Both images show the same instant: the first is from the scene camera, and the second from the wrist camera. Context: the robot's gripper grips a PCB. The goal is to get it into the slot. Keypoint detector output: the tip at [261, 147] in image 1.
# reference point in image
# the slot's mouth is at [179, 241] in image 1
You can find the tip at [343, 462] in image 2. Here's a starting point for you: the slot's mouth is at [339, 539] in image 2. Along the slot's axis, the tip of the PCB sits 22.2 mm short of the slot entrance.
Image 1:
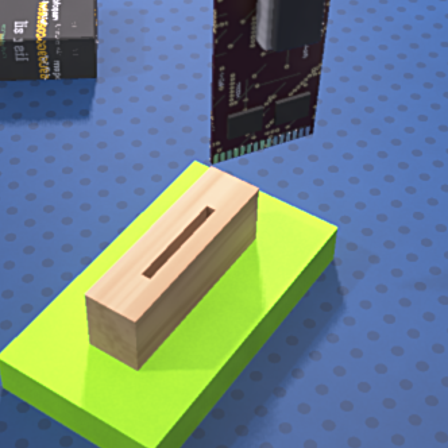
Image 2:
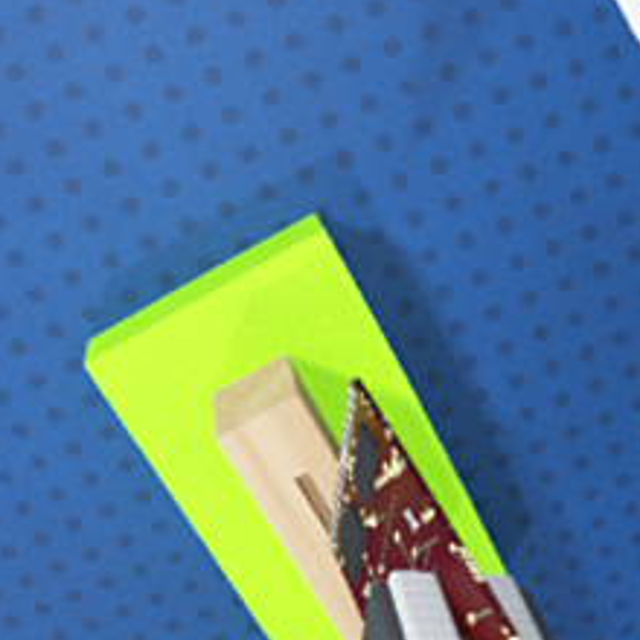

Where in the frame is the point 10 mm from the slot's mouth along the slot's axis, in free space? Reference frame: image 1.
[179, 216]
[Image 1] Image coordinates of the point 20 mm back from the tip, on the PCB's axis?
[265, 99]
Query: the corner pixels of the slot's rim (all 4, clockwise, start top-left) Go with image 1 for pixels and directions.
[206, 205], [215, 210], [150, 279], [140, 274]
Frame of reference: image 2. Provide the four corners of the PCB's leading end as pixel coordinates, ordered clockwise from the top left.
[350, 376], [360, 376], [336, 541], [327, 541]
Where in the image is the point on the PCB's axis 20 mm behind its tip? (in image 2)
[376, 525]
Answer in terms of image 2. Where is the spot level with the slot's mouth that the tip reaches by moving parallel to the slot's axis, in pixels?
[326, 409]
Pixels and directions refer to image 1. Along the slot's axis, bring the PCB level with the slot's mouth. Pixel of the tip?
[258, 203]
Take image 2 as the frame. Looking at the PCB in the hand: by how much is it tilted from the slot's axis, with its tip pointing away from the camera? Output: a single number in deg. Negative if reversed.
-5
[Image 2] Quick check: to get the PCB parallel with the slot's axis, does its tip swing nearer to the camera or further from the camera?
Further
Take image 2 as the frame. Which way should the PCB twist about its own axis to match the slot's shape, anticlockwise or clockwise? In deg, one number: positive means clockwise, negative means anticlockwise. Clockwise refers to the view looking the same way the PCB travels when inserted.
-34
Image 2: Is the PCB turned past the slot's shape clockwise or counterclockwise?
clockwise
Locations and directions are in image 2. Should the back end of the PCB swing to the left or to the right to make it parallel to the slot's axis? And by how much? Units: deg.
Left, 6°
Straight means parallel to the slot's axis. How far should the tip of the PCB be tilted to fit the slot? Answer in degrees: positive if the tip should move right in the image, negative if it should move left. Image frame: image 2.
+6°
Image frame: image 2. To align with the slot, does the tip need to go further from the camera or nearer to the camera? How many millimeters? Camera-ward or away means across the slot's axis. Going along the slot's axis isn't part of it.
Further, 27.6 mm
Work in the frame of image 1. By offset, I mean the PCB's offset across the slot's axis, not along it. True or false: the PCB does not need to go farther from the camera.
True
